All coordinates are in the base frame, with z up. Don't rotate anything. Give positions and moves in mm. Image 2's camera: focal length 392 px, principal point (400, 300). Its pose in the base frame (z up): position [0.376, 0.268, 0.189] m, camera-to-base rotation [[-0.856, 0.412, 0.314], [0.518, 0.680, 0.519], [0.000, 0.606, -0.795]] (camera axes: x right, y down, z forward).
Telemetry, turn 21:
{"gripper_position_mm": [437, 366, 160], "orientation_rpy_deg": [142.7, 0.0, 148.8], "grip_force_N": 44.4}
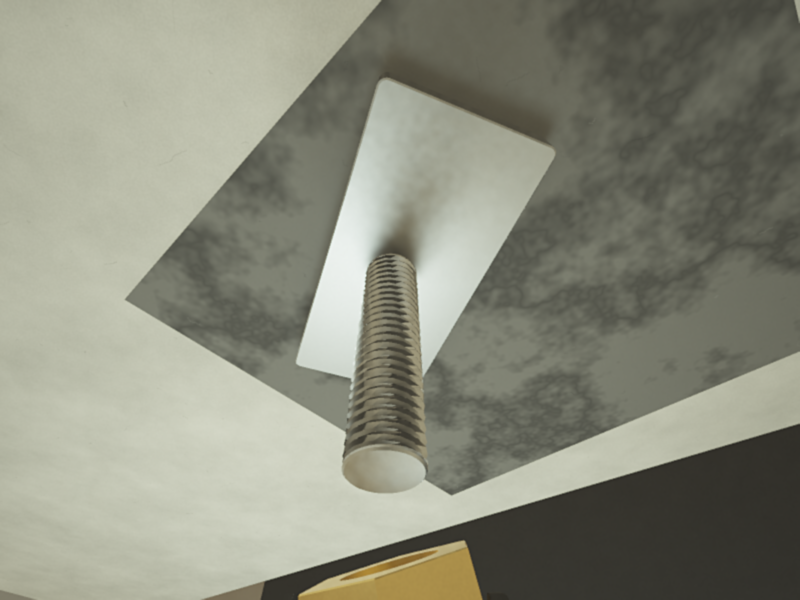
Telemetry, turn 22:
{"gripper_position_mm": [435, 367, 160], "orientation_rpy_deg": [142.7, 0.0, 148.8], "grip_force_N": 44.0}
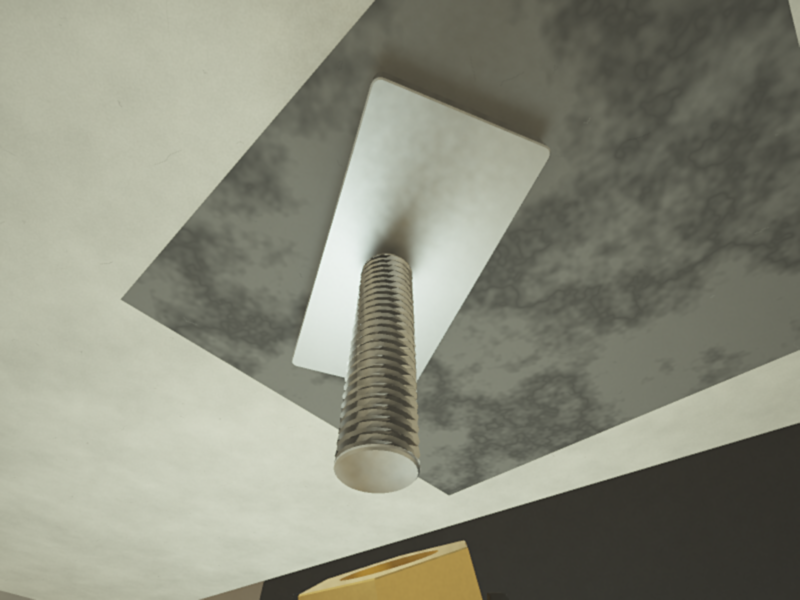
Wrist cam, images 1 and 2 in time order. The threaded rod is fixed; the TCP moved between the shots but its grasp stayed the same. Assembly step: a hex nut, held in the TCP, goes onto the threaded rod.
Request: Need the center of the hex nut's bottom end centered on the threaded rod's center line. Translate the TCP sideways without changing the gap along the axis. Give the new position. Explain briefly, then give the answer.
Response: Now at [435, 367, 160]
Move by [-2, -10, 0]
x: 435 - 2 = 433
y: 367 - 10 = 357
z: 160 + 0 = 160
Final answer: [433, 357, 160]

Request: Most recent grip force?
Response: 44.0 N

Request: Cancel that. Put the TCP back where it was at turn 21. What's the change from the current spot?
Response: [2, -1, 0]
